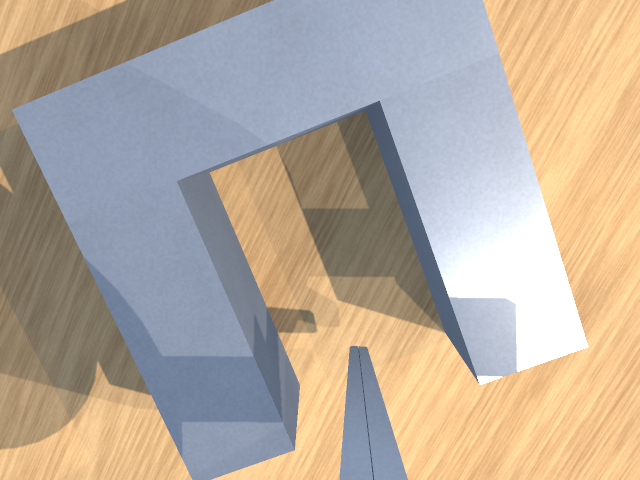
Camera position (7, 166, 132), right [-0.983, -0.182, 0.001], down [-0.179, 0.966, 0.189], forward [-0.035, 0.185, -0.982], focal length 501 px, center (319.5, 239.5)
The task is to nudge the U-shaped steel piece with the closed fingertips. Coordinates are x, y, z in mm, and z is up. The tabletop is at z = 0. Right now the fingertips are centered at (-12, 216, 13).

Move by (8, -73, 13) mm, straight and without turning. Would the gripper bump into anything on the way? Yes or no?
Yes
